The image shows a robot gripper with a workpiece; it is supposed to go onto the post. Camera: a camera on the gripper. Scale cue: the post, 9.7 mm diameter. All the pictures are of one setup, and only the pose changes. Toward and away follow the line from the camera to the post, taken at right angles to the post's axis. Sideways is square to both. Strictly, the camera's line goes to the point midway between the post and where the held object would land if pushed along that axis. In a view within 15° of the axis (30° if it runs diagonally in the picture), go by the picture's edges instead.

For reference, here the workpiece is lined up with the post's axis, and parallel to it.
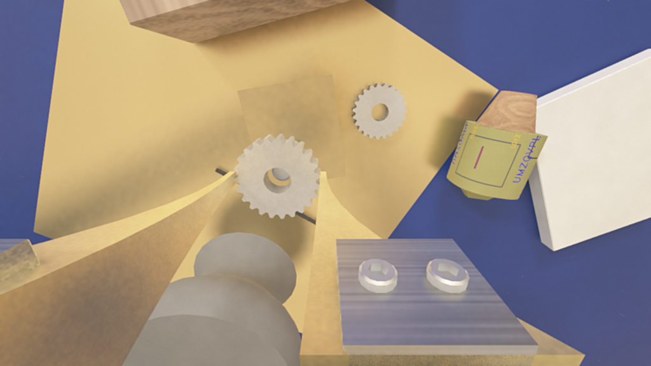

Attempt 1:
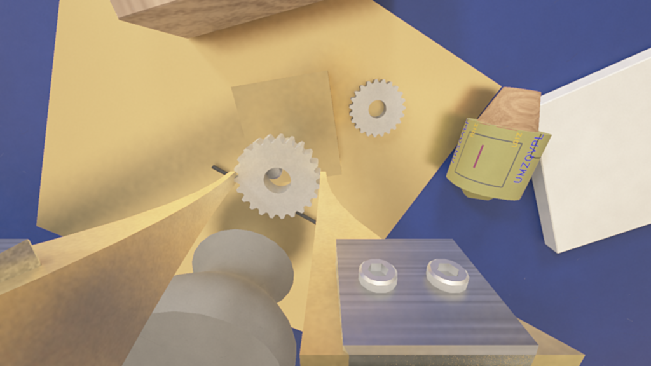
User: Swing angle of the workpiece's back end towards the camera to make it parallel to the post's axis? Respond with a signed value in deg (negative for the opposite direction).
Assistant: -1

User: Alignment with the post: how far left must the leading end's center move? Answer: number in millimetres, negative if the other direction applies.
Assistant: 4.5

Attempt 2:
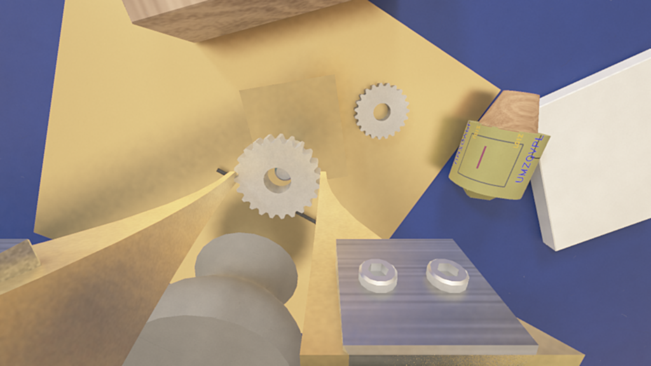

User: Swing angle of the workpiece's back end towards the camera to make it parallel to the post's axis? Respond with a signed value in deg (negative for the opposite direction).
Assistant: 0

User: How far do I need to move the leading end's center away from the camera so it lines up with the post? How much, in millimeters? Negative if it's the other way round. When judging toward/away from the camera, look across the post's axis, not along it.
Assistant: -0.9

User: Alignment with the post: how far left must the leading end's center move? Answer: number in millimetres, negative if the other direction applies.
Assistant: -1.1

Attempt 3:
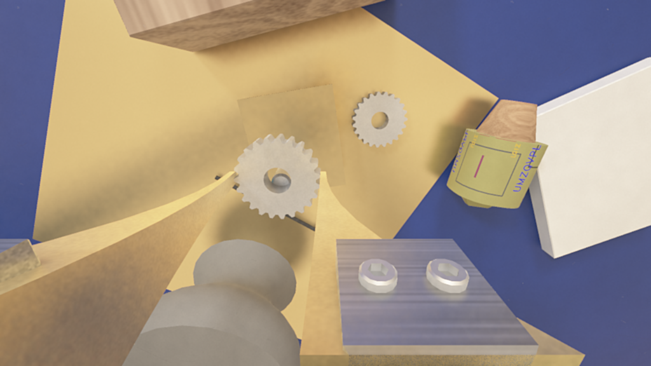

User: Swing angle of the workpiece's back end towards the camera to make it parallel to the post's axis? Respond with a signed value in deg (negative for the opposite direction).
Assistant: 0

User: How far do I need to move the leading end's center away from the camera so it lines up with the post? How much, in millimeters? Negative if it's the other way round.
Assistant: 4.4

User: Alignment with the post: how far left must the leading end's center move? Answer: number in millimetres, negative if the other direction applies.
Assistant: -2.1

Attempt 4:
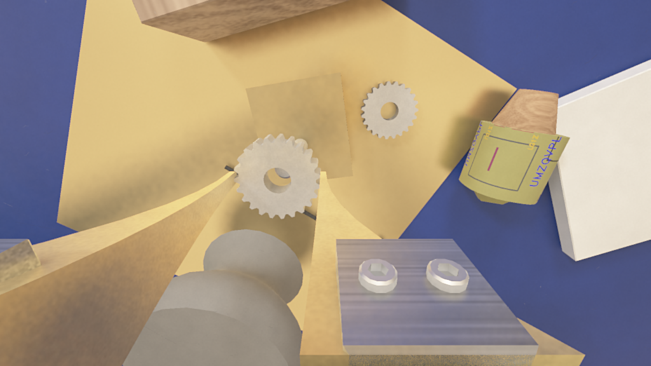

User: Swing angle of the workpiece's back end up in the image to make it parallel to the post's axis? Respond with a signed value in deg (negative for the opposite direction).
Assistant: 0

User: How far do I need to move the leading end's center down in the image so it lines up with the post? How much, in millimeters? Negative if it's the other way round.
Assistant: -1.3

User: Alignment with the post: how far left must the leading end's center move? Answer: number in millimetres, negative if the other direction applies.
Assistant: -1.3

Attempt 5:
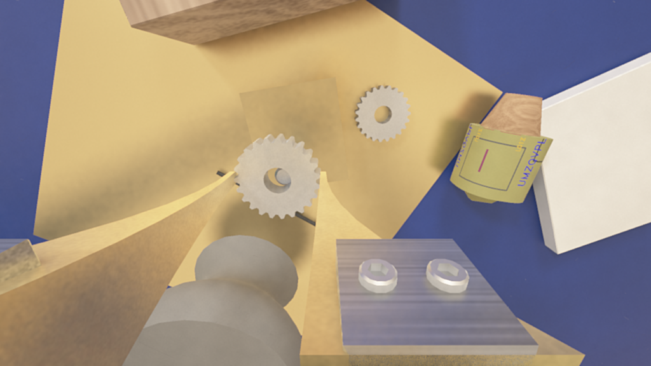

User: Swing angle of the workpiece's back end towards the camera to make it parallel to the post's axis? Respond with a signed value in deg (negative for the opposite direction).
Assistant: 0

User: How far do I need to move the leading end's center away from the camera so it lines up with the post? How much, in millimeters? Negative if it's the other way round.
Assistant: 0.4

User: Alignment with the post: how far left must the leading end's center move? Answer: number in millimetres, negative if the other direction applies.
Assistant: -2.1

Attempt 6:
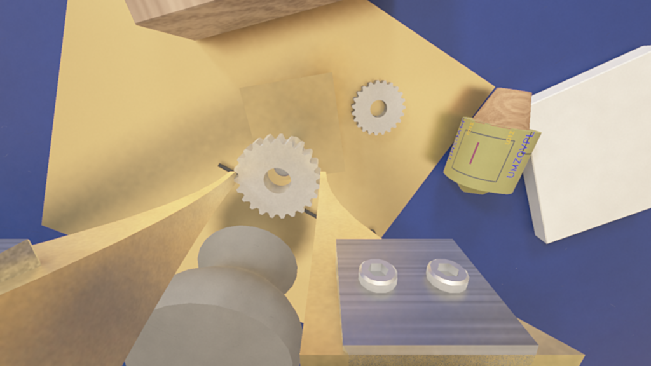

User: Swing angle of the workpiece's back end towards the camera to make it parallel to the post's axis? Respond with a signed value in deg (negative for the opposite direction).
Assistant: 0

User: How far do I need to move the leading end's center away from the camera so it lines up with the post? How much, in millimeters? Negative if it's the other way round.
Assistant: 0.1

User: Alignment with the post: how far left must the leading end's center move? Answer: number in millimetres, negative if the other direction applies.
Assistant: 0.0
